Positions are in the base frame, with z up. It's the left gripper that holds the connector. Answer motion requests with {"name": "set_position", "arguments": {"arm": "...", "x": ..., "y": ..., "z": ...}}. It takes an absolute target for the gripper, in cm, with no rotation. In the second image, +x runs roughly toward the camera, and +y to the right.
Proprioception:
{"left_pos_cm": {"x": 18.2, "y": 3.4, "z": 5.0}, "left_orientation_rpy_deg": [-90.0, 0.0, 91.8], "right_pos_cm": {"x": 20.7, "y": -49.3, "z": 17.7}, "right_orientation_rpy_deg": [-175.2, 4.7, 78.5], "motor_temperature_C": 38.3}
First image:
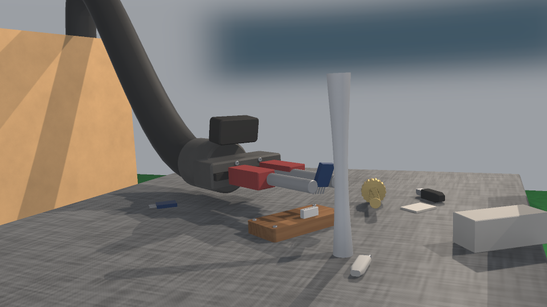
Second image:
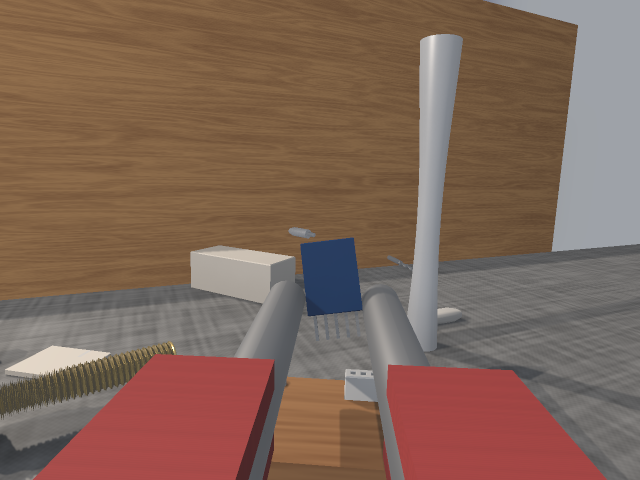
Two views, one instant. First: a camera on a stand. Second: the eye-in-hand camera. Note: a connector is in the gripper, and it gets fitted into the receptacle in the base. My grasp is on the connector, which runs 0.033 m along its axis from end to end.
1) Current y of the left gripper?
3.4

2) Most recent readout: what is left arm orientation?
[-90.0, 0.0, 91.8]

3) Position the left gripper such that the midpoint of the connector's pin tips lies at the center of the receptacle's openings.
{"name": "set_position", "arguments": {"arm": "left", "x": 18.2, "y": 4.7, "z": 3.8}}
